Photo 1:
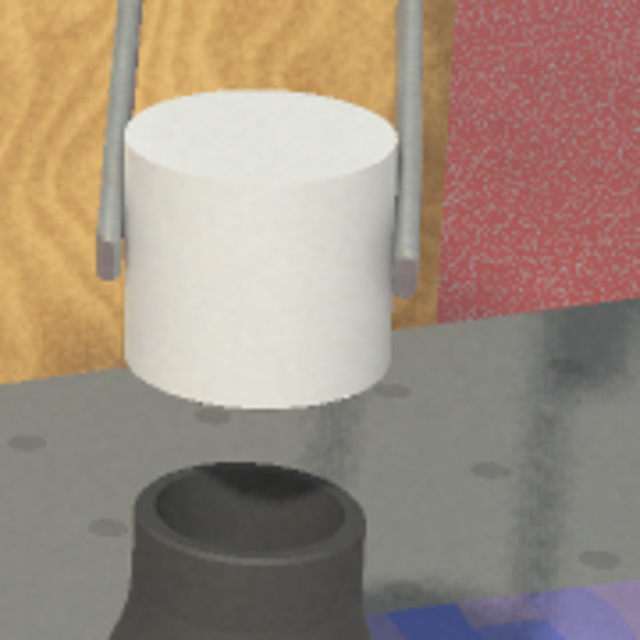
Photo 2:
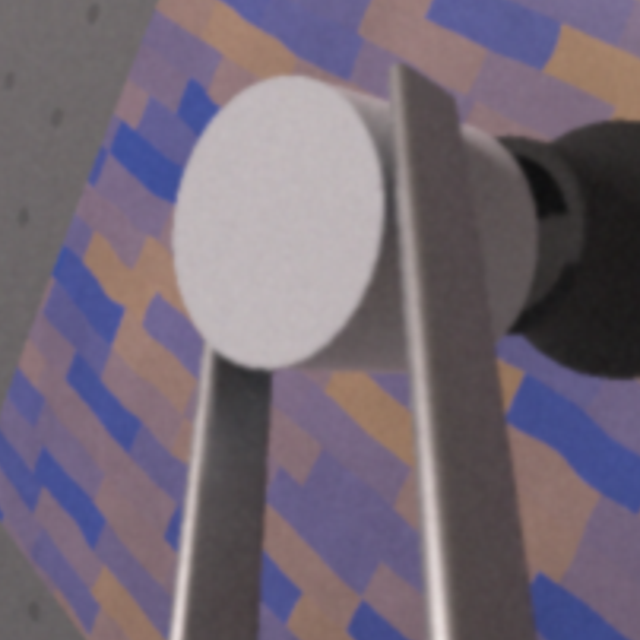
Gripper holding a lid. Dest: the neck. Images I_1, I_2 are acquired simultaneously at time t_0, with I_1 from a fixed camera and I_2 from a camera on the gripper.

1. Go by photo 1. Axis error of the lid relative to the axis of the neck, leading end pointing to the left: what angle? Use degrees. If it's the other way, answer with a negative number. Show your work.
Leading end at [256, 355]
30 mm back along its center line: [260, 147]
If it were straight, that would be at [265, 146]
The difference has a component of 5.6 px to the left
At about 7.62 px/mm, that's 5.6 / 7.62 = 0.7 mm
Its back end leans asin(0.7 / 30) = 1° that way, so its leading end points to the right
Final answer: -1
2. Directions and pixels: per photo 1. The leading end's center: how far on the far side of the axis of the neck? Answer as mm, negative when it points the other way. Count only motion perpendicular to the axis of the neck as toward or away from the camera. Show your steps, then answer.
Photo 1: leading end at [256, 355], neck at [249, 509]
Photo 2: leading end at [431, 247], neck at [500, 234]
Let g be the gap along the axis, d the offset away from photo 1's camera, and s the offset to the right in photo 1
s ≈ 0.0 mm
In photo 1 it looks 20.6 mm out along the axis: 0.9 g + 0.43 d = 20.6
In photo 2 it looks 9.3 mm out along the axis: 0.58 g - 0.59 d + 0.56 s = 9.3
Solving: g = 20.7 mm, d = 4.6 mm
Final answer: 4.6
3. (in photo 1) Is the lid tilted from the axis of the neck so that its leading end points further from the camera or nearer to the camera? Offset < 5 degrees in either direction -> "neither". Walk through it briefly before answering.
If it were straight, the lid would be seen about 67° from end-on
It's seen about 66° from end-on
Its back end leans 67 - 66 = 1° nearer to the camera, so its leading end points further from the camera
Final answer: neither
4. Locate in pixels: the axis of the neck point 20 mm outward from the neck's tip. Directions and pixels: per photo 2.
[419, 223]
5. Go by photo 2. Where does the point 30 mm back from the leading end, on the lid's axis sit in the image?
[279, 222]
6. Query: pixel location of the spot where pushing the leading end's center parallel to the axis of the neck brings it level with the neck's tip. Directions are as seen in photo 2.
[514, 256]
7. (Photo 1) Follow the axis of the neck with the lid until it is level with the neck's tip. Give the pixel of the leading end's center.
[250, 494]
